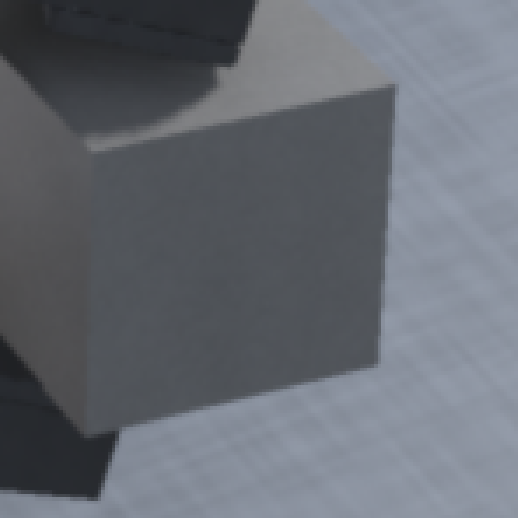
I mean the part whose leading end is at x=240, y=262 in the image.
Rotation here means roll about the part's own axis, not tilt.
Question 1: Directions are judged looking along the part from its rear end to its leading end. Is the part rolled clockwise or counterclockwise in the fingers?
clockwise
